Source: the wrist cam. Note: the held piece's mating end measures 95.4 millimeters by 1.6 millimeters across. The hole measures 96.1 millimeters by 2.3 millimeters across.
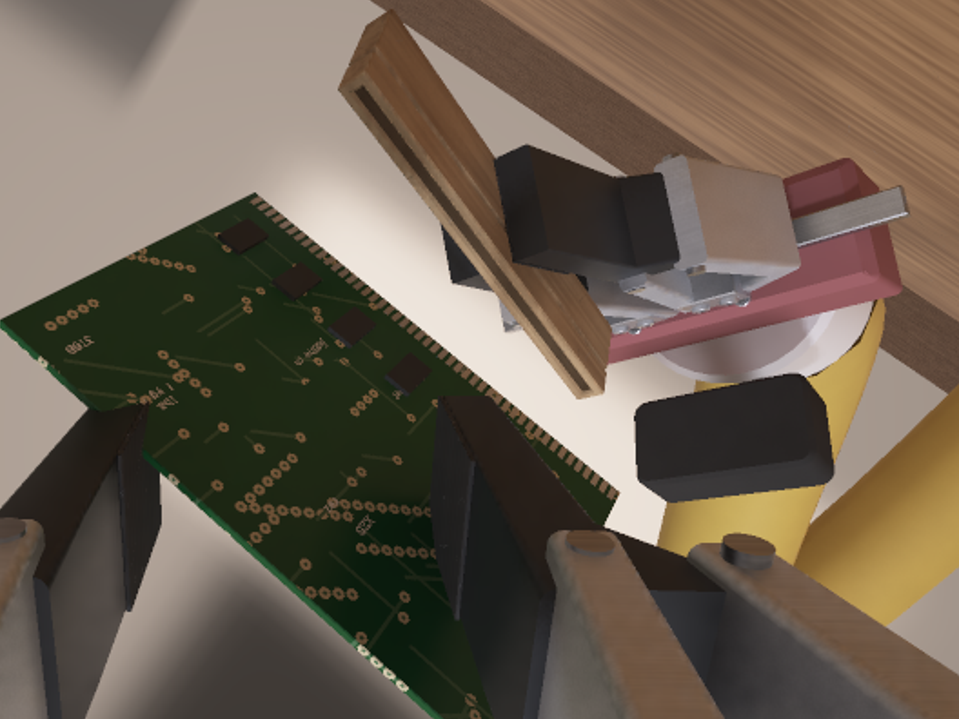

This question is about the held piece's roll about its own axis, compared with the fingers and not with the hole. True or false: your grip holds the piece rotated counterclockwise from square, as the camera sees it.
False
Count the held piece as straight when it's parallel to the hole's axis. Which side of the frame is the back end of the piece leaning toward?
Left
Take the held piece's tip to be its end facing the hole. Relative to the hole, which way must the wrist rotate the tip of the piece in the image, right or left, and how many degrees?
Left, 16 degrees
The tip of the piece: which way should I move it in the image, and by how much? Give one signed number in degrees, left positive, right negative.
16°
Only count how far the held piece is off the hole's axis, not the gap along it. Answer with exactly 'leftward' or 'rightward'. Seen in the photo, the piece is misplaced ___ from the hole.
leftward
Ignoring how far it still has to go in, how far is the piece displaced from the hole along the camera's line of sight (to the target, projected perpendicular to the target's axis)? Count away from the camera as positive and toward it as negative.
-1.8 mm
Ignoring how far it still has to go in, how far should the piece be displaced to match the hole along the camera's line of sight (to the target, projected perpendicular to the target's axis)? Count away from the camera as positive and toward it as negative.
+1.8 mm
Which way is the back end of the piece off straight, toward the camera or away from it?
Toward the camera, by 19°.
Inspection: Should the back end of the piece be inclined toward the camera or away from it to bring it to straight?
The back end should be inclined 19° away from the camera.
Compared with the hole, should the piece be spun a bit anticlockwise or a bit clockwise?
clockwise
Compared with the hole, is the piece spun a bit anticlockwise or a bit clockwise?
anticlockwise
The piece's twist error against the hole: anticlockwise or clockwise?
The twist error is anticlockwise.
